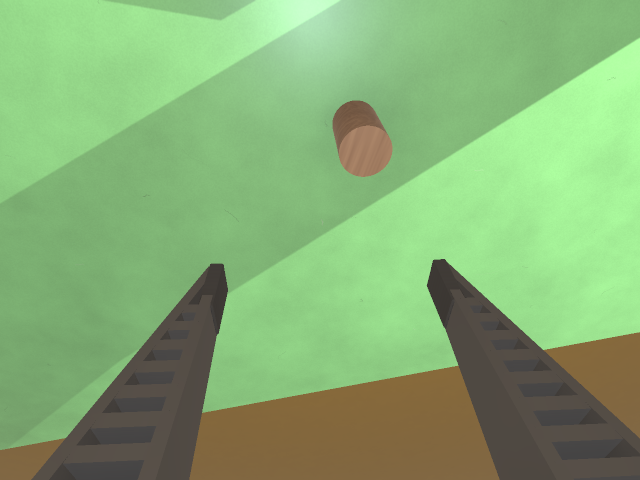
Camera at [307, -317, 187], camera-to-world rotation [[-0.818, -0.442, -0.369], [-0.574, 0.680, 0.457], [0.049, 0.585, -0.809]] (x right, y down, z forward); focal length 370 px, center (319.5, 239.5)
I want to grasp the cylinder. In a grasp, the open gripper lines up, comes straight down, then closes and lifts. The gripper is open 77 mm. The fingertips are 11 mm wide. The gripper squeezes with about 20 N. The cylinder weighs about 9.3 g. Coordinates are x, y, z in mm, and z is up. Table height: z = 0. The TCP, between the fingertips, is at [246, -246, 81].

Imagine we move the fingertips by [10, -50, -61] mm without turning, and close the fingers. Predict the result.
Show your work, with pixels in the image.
Open fingertips: [280, 101] and [453, 102]
Their height above the table: 20 mm
Way in: clear.
The fingers overlap it by 17 mm from their tips.
They meet a corner or a slope.
That's too steep for friction to hold.
Answer: It slips out as the fingers close.
